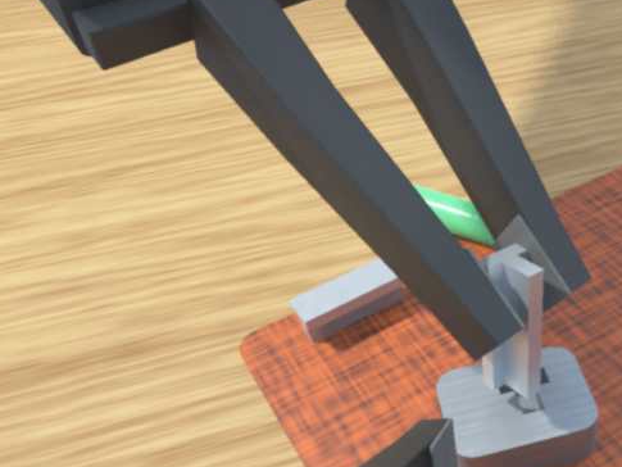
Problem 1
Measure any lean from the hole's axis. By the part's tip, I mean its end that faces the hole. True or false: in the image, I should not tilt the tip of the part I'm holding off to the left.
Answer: True
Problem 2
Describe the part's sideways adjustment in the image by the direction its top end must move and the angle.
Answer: Left, 3.0°
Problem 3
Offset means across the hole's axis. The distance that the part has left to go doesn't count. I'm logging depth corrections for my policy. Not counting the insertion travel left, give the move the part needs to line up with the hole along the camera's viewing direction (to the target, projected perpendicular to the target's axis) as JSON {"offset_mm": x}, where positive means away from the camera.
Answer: {"offset_mm": 3.1}
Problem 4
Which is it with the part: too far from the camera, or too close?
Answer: Too close to the camera, 3.1 mm.
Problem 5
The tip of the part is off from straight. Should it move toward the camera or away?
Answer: away
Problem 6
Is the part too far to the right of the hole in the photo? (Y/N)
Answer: N
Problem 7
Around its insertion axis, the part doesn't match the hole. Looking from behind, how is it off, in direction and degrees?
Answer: Counter-clockwise by 28.4°
